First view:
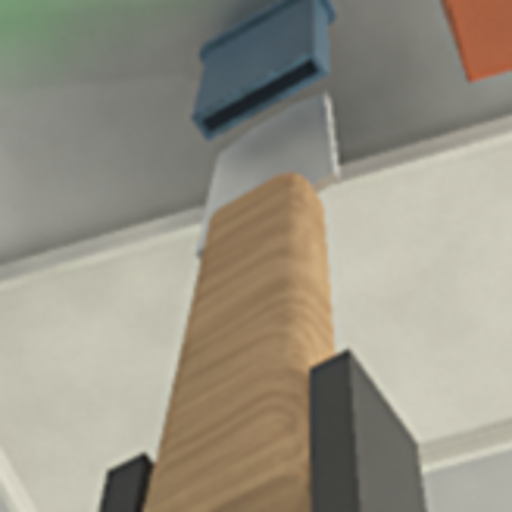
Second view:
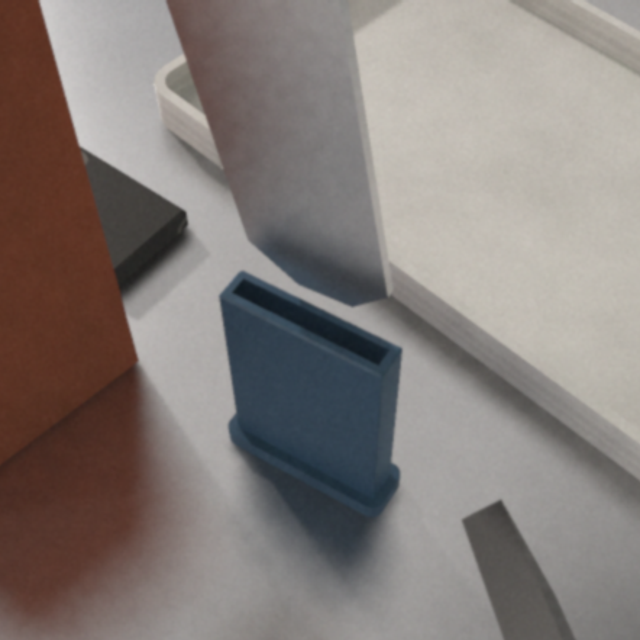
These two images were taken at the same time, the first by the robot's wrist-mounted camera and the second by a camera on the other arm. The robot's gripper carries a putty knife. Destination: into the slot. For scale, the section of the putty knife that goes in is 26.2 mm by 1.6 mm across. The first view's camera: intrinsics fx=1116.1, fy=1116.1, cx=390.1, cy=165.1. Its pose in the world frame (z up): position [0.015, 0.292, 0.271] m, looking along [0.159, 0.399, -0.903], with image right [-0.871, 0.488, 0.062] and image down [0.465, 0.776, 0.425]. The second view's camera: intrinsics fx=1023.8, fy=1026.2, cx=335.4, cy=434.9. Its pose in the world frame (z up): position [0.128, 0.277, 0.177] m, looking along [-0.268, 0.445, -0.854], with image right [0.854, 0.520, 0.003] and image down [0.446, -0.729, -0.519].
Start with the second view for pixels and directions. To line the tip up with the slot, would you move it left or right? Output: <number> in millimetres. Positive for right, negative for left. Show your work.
Tip at [326, 294], slot at [309, 320]
Gap along the axis ≈ 0.7 mm
Pushed straight in, it lands at [326, 296]
Its miss has a component of 17.5 px right
Scale that way ≈ 6.11 px/mm
Offset = 17.5 / 6.11 = 2.9 mm
Final answer: -2.9
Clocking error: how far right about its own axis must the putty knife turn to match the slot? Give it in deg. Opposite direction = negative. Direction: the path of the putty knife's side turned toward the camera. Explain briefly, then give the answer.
Across its tip, its midline runs from [299, 282] to [353, 305]
Matched to the slot, that would run from [299, 282] to [353, 305]
So it's rolled about 0°
Final answer: 0
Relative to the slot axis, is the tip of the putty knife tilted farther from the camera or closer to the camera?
Farther
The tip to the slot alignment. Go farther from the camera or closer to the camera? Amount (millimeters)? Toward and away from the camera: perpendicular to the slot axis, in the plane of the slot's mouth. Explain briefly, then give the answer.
The second view: tip at [326, 294], slot at [309, 320]
The first view: tip at [274, 117], slot at [259, 96]
Let g be the gap along the axis, d the offset away from the second view's camera, and s the offset to the right in the second view
s ≈ 2.9 mm
In the second view it looks 4.3 mm out along the axis: 0.61 g + 0.79 d - 0.01 s = 4.3
In the first view it looks 3.7 mm across the axis (right is positive): 0.95 d - 0.32 s = 3.7
Solving: g = 0.8 mm, d = 4.9 mm
Final answer: 4.9 mm closer
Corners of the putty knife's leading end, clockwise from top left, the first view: [252, 128], [294, 104], [296, 107], [254, 131]
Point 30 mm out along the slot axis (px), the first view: [252, 154]
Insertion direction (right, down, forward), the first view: [-0.06, -0.43, 0.90]
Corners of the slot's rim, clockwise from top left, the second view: [243, 278], [389, 350], [378, 365], [231, 292]
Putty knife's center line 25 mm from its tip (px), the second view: [300, 191]
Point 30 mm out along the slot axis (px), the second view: [305, 186]
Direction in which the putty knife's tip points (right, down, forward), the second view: [0.14, 0.46, 0.87]
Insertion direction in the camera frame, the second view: [0.00, 0.52, 0.85]
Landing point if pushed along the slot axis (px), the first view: [274, 116]
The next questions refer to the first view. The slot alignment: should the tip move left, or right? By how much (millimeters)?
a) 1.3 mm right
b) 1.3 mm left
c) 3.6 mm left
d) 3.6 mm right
c
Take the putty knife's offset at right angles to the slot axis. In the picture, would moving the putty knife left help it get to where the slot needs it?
Yes
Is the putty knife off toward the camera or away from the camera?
away from the camera
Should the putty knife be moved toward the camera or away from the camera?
toward the camera
